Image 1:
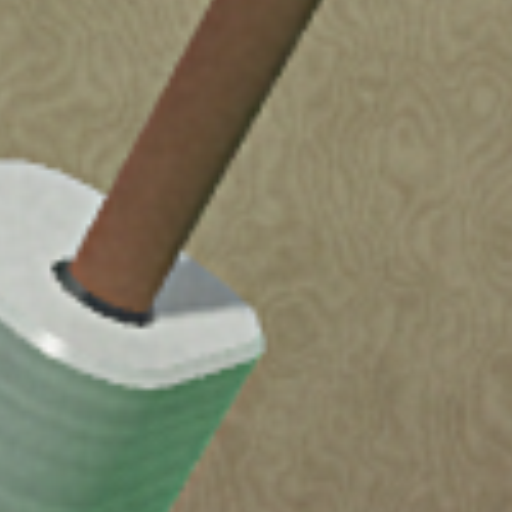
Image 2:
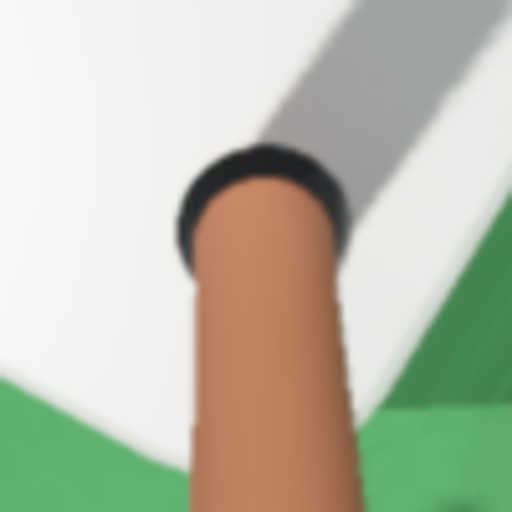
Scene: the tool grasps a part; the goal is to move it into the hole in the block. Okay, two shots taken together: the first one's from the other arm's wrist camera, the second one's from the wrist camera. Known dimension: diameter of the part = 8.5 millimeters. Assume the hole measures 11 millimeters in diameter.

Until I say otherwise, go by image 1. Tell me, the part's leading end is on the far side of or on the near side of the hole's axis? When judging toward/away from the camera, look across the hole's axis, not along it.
near side

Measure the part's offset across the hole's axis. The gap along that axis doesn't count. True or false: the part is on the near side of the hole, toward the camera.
True

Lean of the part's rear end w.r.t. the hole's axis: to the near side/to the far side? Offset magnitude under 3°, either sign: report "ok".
ok

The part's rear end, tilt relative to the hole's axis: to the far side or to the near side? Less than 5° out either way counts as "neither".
neither

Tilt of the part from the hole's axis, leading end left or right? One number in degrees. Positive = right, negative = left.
0
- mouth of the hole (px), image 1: (104, 292)
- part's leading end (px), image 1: (110, 284)
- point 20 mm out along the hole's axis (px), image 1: (204, 110)
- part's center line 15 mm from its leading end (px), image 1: (185, 148)
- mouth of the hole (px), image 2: (263, 230)
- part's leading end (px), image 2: (264, 247)
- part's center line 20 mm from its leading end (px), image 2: (269, 352)
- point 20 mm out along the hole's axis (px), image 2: (268, 333)
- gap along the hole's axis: 1.2 mm
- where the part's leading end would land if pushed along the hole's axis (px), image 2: (264, 241)
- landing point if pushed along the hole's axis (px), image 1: (104, 295)

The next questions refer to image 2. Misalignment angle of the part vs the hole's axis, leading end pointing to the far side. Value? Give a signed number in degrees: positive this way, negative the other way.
0
